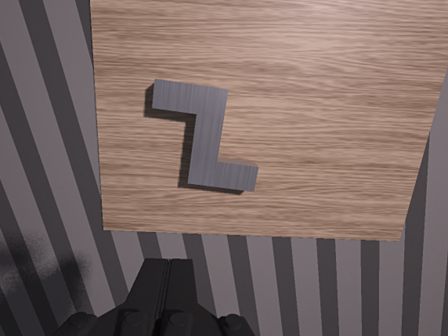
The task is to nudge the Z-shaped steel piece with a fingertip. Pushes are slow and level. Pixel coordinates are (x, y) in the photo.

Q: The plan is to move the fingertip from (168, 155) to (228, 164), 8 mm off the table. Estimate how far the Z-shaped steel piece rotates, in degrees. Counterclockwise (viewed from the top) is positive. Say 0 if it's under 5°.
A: 36
